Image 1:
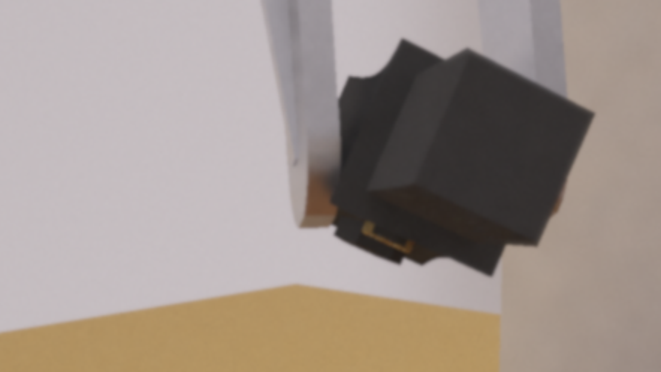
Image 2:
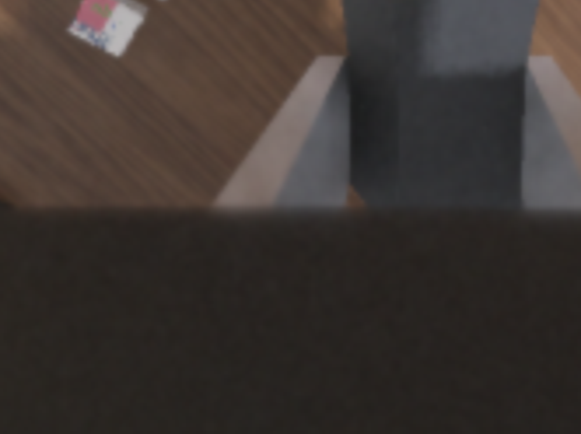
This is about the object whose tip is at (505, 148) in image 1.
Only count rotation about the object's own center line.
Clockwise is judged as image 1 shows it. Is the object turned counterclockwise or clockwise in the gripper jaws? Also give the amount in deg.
Clockwise, 25 degrees
